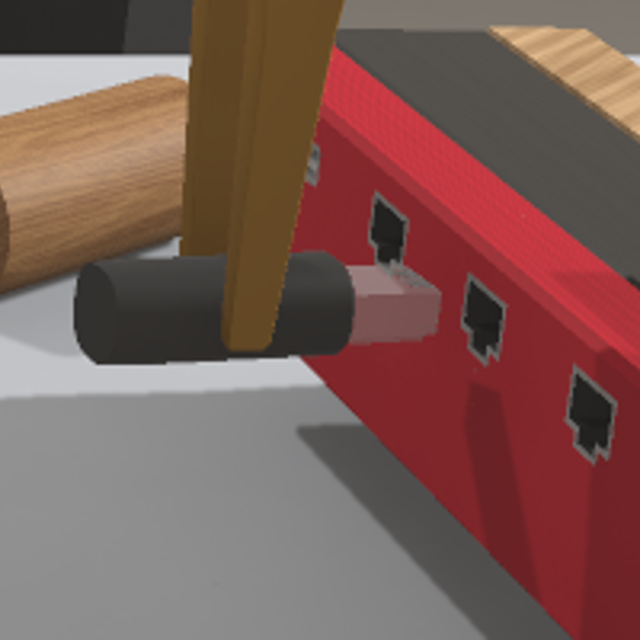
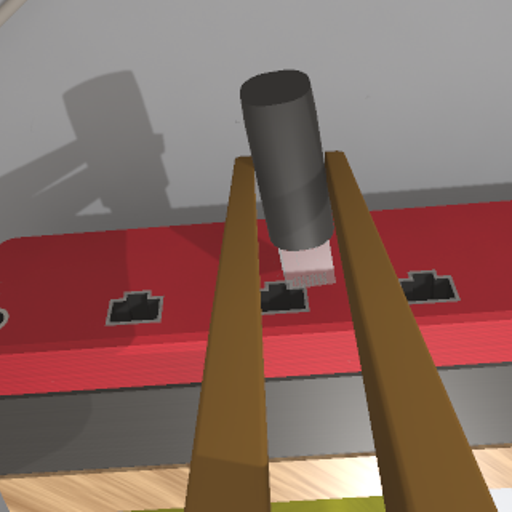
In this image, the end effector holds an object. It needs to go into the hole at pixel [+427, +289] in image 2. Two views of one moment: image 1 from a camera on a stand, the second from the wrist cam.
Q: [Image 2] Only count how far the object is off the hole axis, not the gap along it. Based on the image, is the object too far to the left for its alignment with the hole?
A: Yes
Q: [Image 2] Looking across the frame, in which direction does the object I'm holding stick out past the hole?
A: To the left.
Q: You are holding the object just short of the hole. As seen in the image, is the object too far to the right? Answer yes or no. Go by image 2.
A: No
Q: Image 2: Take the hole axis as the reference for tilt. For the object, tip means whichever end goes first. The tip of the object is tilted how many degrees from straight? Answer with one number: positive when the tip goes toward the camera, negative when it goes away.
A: -2°
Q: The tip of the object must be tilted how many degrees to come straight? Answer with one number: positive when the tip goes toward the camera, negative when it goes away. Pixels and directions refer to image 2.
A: +2°
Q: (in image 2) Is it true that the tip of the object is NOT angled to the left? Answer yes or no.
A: yes
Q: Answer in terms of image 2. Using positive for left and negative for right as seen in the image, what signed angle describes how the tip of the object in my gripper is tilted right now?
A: -6°
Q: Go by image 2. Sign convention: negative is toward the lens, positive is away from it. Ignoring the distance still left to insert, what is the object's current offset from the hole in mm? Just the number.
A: -5
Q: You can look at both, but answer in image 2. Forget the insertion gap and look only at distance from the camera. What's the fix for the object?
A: Move it away from the camera.
